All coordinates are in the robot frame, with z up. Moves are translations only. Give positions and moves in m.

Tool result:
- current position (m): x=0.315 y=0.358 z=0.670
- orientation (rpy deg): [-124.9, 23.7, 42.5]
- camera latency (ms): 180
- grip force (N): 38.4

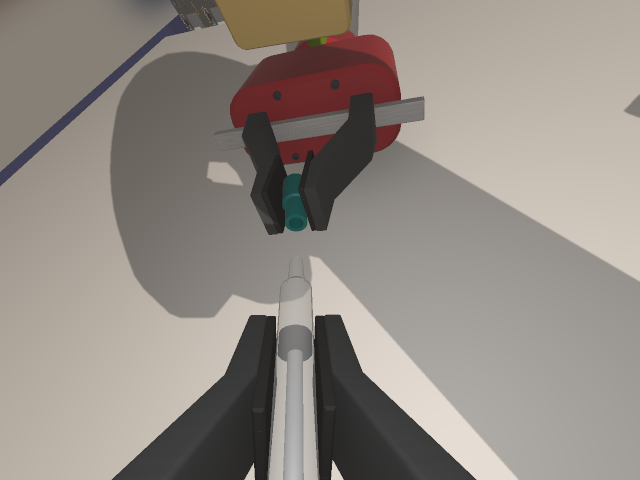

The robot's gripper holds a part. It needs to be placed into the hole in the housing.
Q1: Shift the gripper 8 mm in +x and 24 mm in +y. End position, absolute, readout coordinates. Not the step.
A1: x=0.323 y=0.382 z=0.670
